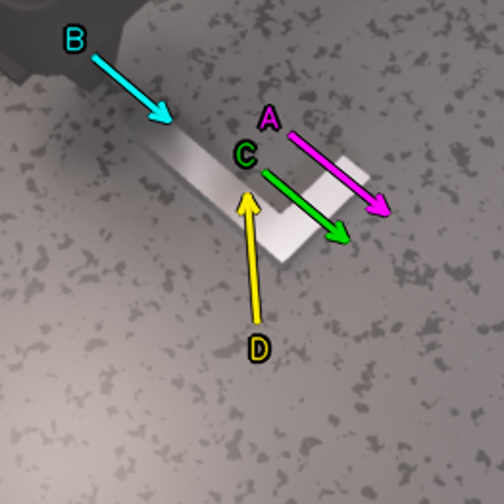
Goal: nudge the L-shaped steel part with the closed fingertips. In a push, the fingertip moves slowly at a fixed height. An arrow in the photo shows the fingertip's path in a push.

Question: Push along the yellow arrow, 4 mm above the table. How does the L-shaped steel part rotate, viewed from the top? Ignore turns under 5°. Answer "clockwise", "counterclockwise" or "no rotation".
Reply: counterclockwise
